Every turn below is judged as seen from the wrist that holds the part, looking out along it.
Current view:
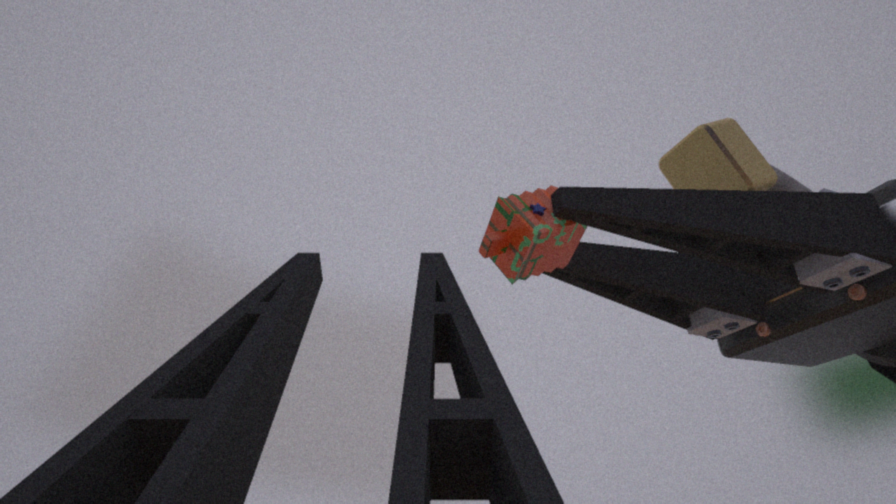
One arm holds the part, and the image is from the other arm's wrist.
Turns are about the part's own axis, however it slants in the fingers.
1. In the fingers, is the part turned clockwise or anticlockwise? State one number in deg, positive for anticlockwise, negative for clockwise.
-19
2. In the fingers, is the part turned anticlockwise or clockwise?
clockwise
